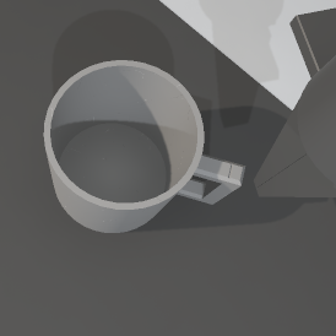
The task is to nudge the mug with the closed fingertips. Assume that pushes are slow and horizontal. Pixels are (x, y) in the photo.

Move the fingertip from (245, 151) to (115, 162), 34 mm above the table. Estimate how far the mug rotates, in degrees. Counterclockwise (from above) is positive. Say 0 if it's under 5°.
0
